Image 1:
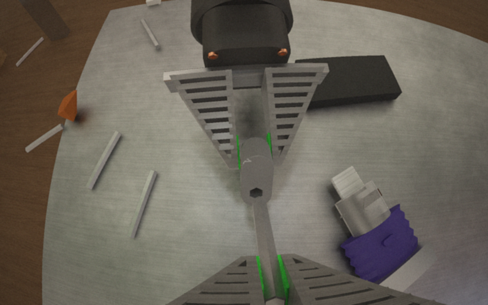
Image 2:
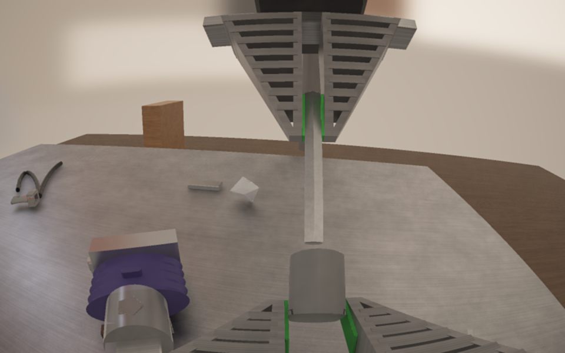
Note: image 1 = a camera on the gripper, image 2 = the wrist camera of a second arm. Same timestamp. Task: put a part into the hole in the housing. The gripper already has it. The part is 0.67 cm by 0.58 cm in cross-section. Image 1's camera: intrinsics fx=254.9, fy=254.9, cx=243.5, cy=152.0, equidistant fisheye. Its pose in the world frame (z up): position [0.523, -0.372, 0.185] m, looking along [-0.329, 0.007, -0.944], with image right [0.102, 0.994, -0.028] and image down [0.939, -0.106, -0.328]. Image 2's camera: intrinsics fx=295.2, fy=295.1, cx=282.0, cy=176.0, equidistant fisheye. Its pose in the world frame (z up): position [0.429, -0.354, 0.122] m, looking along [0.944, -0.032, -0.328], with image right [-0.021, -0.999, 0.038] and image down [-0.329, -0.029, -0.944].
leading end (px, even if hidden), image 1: (258, 202)
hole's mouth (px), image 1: (256, 193)
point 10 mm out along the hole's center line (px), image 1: (257, 208)
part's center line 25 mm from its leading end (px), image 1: (264, 237)
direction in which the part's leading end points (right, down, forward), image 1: [-0.03, -0.33, 0.94]
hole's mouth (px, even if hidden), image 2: (314, 269)
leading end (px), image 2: (313, 243)
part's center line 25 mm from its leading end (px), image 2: (313, 169)
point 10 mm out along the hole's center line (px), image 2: (314, 239)
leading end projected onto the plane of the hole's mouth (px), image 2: (313, 268)
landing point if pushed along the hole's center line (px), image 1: (257, 190)
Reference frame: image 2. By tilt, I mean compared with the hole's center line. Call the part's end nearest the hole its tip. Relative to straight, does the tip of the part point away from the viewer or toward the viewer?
away
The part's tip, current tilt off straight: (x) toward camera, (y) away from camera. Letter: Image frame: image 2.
y
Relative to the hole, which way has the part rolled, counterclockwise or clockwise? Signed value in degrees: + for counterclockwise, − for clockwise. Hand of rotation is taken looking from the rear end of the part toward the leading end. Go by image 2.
0
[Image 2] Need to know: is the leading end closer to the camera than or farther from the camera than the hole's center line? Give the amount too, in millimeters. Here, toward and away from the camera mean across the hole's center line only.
1.6 mm closer
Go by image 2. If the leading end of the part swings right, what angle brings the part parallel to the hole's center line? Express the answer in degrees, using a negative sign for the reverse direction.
1
